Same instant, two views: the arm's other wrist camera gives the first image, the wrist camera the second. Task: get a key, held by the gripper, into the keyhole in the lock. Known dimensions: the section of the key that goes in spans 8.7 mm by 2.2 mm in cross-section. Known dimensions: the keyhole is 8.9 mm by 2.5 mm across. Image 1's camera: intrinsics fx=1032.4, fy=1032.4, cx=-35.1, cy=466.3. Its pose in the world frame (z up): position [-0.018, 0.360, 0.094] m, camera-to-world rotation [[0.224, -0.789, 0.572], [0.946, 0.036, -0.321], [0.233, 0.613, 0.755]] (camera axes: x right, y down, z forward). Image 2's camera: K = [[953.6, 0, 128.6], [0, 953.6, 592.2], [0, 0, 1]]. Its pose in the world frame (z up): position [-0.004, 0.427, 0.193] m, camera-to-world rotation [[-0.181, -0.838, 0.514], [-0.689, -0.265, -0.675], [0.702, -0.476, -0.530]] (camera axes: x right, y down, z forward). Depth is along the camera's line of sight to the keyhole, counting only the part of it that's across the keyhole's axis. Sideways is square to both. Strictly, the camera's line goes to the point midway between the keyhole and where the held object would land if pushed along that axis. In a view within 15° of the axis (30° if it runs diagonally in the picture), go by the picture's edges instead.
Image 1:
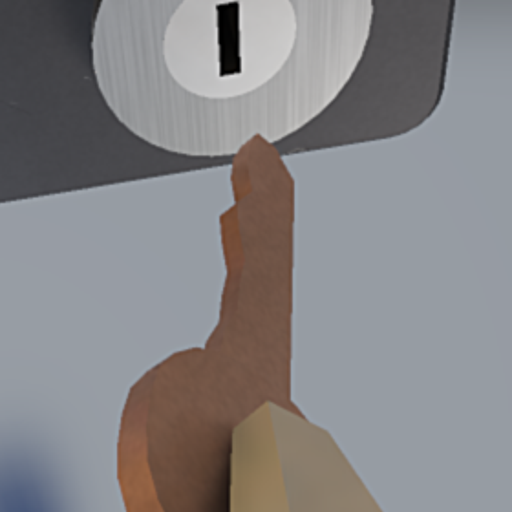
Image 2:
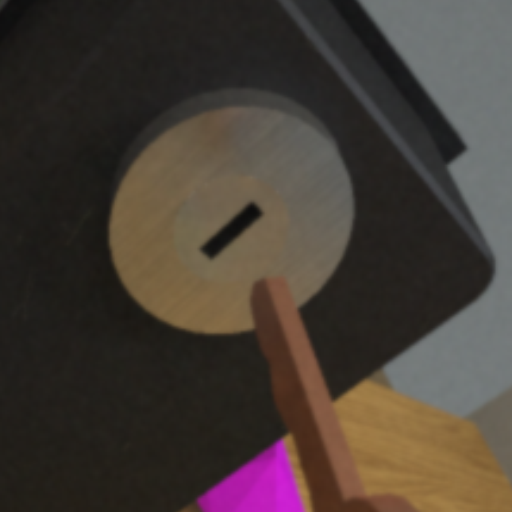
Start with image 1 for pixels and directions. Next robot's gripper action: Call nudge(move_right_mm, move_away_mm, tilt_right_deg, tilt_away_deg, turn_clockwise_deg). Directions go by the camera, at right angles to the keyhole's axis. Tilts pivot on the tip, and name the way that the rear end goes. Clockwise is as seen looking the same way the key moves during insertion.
nudge(-0.6, -2.8, 9, 2, 42)
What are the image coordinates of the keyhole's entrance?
(229, 39)
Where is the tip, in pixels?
(258, 146)
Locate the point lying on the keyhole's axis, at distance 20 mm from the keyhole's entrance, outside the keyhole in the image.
(251, 142)
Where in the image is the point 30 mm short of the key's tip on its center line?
(246, 352)
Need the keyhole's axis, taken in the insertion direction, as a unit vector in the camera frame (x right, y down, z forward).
[0.04, -0.78, 0.62]
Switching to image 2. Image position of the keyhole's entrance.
(231, 231)
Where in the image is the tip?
(261, 291)
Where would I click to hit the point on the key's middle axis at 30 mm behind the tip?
(333, 497)
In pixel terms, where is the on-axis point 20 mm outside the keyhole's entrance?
(251, 325)
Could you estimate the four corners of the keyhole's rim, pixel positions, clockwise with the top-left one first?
(198, 248), (251, 200), (264, 213), (211, 260)
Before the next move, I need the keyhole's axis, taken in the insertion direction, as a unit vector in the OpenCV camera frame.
[-0.05, -0.77, 0.63]
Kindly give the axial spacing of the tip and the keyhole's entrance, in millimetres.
17 mm
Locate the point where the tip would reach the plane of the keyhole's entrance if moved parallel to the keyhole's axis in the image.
(242, 211)
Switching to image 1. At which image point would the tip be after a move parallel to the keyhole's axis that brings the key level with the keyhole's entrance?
(238, 59)
